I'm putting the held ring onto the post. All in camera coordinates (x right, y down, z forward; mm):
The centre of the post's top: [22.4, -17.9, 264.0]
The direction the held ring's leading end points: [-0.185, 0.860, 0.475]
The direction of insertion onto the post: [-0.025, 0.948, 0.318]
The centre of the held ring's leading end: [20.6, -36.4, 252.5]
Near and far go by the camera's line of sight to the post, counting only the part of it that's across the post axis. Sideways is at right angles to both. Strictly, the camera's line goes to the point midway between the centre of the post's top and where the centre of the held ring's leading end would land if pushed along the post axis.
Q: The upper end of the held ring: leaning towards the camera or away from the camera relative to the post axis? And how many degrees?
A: Towards, 9°
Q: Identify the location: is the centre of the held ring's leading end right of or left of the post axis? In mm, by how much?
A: Left, 2 mm
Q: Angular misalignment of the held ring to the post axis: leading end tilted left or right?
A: Left
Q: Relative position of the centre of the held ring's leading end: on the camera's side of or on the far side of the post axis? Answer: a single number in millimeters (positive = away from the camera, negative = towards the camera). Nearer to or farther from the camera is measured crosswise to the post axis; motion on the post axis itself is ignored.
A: -5
